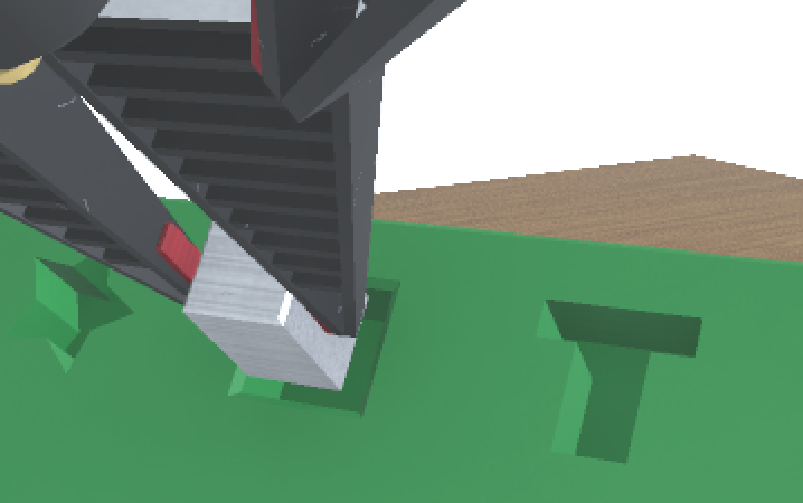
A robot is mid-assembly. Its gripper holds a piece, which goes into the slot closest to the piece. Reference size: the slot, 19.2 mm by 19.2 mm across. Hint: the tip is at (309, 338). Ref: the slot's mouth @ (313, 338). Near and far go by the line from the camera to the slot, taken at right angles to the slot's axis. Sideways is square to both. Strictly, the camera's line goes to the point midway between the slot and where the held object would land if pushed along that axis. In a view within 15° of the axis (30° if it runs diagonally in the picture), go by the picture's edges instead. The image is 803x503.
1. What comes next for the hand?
It's lined up and straight, so guide it straight in.
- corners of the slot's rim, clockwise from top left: (273, 273), (390, 287), (356, 409), (237, 389)
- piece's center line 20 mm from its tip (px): (259, 280)
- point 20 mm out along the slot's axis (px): (263, 281)

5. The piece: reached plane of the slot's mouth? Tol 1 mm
yes
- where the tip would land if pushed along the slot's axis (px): (310, 338)
